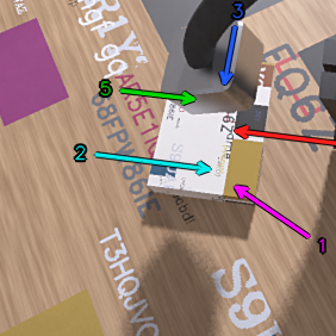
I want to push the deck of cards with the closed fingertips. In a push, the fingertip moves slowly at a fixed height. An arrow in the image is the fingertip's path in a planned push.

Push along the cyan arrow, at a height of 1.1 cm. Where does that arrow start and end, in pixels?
From [96, 154] to [208, 169]

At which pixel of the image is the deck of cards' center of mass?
[215, 126]

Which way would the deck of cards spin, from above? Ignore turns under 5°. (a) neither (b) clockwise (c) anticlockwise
c
